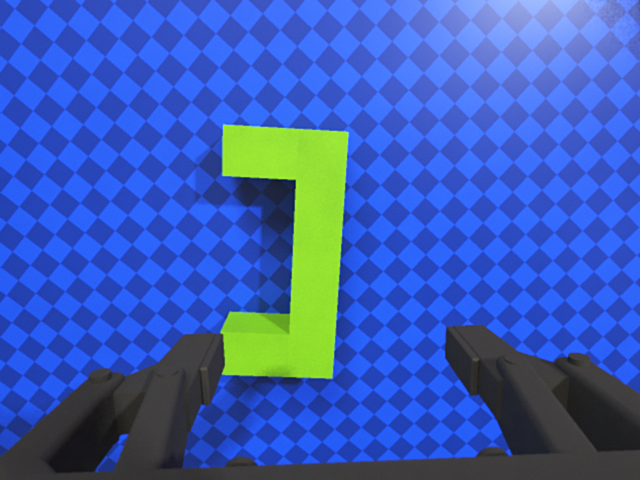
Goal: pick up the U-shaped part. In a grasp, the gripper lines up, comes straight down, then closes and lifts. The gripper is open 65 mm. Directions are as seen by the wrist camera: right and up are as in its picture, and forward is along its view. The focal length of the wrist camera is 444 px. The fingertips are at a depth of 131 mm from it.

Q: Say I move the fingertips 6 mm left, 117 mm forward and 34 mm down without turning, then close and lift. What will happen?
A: A finger hits the U-shaped part on the way in.

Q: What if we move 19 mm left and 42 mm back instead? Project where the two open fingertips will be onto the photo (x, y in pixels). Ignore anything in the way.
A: (82, 400) and (406, 388)

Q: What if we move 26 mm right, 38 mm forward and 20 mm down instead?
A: (316, 376) and (485, 370)

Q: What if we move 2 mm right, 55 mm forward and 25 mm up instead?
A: (257, 256) and (412, 252)

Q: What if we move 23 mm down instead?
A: (224, 427) and (444, 419)

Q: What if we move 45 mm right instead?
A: (377, 349) and (595, 341)

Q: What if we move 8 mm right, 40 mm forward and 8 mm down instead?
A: (267, 344) and (436, 338)

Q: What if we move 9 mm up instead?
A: (224, 317) and (444, 310)
